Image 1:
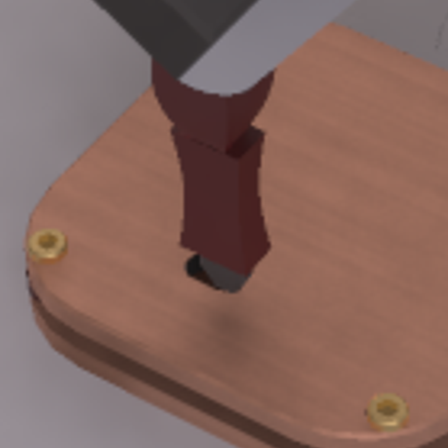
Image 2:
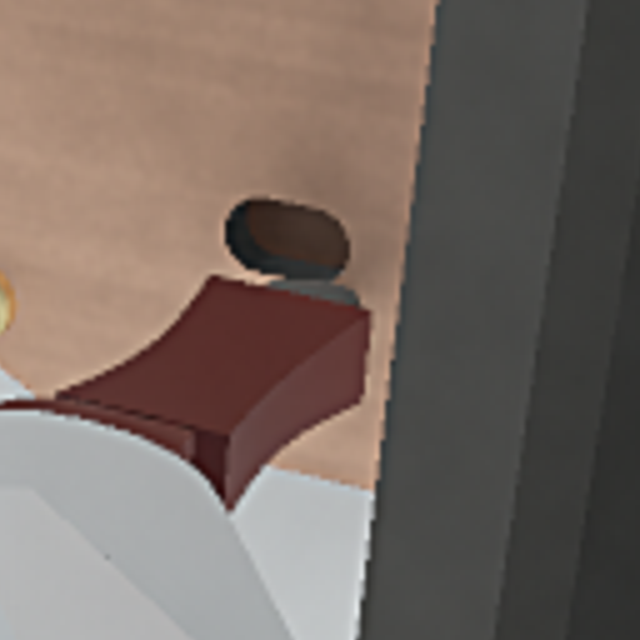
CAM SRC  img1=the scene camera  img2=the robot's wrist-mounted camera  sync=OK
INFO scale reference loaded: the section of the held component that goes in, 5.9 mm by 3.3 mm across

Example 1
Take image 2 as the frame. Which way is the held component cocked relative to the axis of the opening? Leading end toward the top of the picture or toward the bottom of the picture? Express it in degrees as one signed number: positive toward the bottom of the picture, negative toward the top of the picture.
-1

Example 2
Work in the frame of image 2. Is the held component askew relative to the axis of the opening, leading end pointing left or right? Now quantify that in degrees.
1° right

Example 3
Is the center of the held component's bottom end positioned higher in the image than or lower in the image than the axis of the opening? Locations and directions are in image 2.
lower

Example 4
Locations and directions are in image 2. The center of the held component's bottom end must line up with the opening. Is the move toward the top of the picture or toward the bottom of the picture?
up

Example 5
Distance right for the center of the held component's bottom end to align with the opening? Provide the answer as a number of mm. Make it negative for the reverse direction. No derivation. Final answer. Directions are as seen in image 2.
-3
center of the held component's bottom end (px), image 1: (228, 284)
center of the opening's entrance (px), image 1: (213, 271)
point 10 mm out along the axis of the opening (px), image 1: (210, 203)
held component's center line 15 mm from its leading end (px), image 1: (221, 180)
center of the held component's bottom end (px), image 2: (331, 299)
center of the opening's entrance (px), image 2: (286, 240)
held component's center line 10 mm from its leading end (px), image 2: (247, 369)
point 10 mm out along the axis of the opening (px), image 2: (204, 305)
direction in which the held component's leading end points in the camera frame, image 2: [0.54, -0.38, 0.75]
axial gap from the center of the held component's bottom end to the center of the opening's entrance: 2 mm
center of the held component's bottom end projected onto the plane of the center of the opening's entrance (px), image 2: (342, 289)
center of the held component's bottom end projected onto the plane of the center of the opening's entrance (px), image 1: (228, 295)
